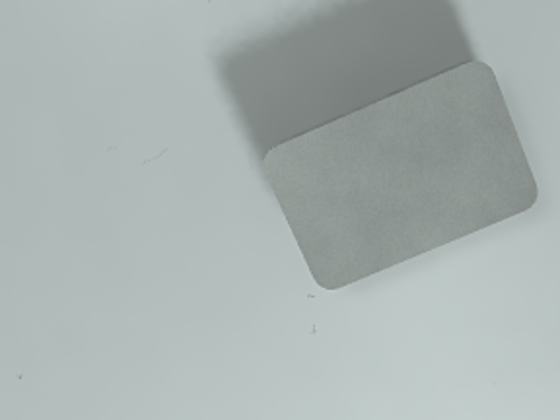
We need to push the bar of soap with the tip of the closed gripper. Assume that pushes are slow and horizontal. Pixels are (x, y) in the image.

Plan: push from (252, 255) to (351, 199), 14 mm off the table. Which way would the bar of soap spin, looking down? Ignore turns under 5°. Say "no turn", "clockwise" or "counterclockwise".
no turn
